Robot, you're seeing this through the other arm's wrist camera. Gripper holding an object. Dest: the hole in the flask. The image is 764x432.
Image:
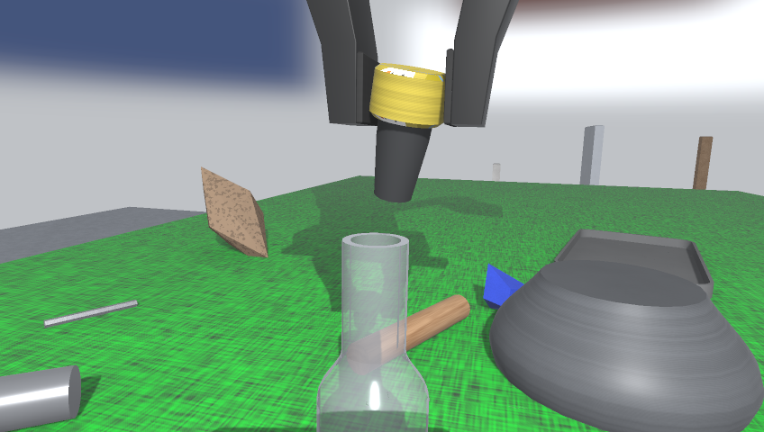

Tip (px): (392, 195)
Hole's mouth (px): (375, 239)
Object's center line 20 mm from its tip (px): (406, 115)
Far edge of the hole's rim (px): (376, 234)
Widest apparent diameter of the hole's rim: 51 px
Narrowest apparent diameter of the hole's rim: 11 px
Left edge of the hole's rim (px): (350, 239)
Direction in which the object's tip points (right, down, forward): [-0.15, 0.91, 0.38]
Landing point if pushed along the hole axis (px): (391, 243)
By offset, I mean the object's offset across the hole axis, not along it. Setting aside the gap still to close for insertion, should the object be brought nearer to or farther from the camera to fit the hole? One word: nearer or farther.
farther
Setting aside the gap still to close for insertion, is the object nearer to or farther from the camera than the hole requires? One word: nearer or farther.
nearer
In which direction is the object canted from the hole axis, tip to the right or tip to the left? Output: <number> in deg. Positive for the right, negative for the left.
-8
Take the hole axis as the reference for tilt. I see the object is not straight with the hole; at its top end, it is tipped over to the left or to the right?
It is tipped to the right.
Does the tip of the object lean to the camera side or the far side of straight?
It leans to the far side, by 14°.
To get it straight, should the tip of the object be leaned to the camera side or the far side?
Lean it 14° to the camera side.
